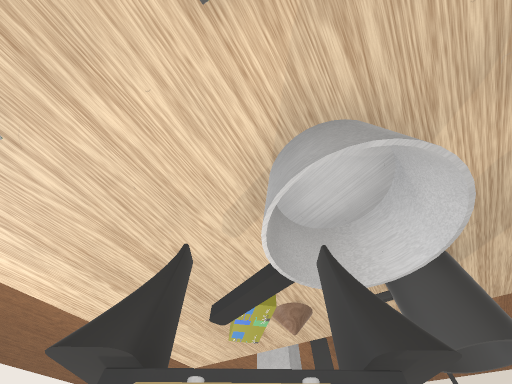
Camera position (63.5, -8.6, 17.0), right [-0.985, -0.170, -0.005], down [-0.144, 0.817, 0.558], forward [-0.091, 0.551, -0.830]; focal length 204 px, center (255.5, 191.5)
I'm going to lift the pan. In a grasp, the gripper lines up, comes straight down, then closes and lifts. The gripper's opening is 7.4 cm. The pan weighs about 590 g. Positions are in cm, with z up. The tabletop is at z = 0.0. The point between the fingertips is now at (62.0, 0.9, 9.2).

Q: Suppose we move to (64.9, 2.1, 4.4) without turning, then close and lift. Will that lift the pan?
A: No.

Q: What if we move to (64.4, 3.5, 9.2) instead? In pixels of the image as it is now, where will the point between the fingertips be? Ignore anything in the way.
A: (210, 276)

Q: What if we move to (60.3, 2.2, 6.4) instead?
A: (275, 237)

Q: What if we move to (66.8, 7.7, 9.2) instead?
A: (176, 306)

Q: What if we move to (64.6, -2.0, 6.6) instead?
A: (220, 182)
